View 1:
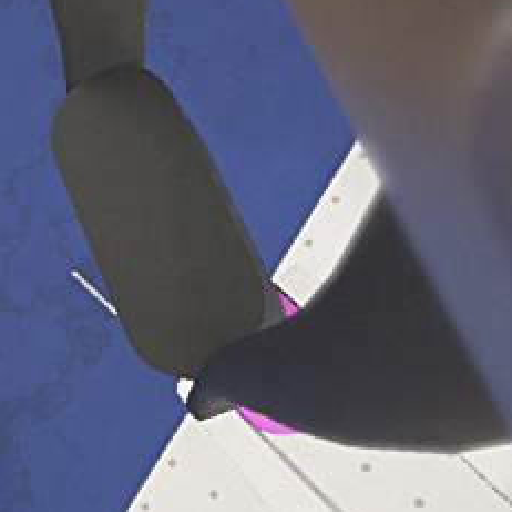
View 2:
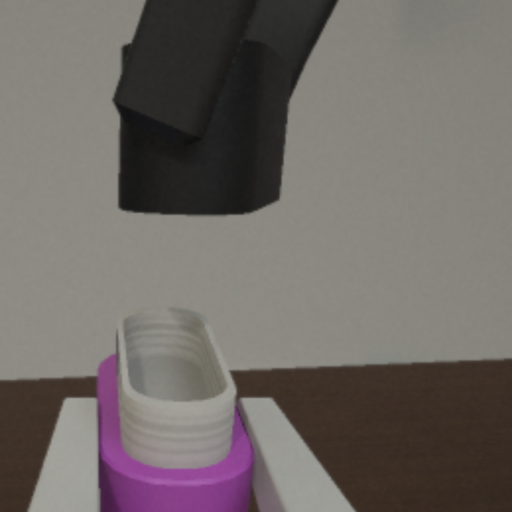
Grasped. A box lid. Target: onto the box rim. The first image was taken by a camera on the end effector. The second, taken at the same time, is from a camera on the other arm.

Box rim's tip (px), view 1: (225, 321)
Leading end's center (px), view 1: (188, 246)
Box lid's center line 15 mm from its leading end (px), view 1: (165, 225)
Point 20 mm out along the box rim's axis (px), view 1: (211, 317)
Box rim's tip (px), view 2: (169, 350)
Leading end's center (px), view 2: (206, 204)
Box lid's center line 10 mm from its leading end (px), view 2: (210, 144)
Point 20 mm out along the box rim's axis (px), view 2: (175, 238)
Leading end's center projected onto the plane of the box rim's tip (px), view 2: (198, 328)
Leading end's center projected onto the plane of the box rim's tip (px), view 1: (207, 261)
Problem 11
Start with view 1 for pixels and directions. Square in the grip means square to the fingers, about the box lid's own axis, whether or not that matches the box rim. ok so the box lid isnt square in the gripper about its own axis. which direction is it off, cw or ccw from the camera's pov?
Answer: ccw
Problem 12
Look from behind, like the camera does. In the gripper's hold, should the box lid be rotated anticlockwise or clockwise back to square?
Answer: It should be rotated clockwise by 2 degrees.
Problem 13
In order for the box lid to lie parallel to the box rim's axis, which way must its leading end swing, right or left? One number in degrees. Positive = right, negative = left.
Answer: -5
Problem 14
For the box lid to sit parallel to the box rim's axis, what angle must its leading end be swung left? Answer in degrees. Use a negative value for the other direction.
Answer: +5
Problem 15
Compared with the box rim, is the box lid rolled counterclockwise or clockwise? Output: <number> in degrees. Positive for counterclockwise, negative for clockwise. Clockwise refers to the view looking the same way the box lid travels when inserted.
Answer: -20
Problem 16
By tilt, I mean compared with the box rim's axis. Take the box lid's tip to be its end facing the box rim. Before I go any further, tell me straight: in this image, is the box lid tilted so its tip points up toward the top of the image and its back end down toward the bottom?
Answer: No
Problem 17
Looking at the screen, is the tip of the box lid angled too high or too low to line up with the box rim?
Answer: Too low
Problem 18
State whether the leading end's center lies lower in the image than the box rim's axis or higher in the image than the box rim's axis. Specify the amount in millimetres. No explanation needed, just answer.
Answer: 12.7 mm higher
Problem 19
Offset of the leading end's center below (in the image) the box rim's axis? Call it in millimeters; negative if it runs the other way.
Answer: -12.7
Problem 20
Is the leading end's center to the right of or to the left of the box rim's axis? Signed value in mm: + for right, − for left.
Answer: -3.5
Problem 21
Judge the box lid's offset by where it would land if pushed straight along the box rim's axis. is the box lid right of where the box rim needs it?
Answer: no
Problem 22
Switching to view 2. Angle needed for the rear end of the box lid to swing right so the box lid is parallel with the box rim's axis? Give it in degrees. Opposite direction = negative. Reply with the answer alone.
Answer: 0
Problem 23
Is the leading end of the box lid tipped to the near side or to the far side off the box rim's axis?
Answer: Near side
